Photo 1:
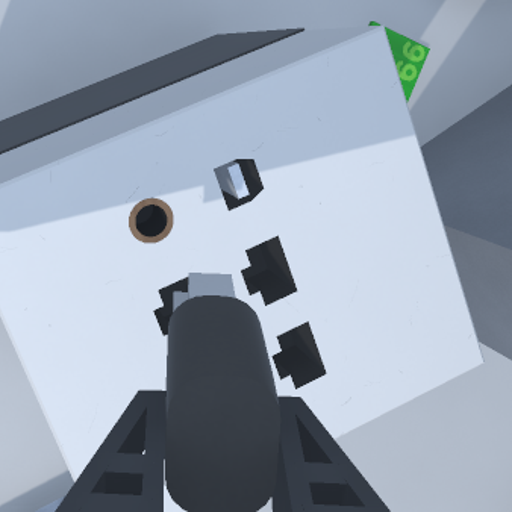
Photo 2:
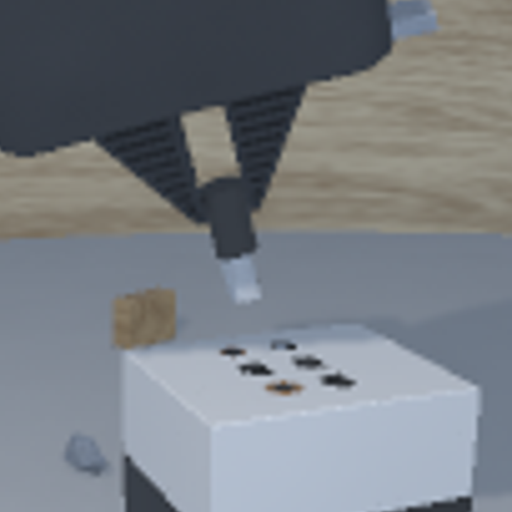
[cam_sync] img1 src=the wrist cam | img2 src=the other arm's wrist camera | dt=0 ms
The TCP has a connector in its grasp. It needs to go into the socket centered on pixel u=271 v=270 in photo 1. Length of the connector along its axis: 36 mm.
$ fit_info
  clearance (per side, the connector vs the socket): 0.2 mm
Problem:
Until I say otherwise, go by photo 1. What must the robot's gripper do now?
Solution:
Swing the connector's back end 15° right and 6° up in the image, pivoting on its tip. Turn it 22° counterclockwise, as seen from its back end. Shift the connector 19.5 mm right and 1.7 mm down in the image. Then slide it straight in.
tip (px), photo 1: x=208, y=307
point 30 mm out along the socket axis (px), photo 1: x=349, y=327
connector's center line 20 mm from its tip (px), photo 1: x=214, y=374
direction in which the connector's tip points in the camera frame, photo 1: [0.04, -0.23, 0.97]
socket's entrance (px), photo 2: x=310, y=362
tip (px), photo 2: x=248, y=294
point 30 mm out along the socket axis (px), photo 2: x=314, y=267
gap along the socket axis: 21.1 mm
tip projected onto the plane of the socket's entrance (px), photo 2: x=247, y=361
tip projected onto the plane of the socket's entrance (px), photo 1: x=173, y=269
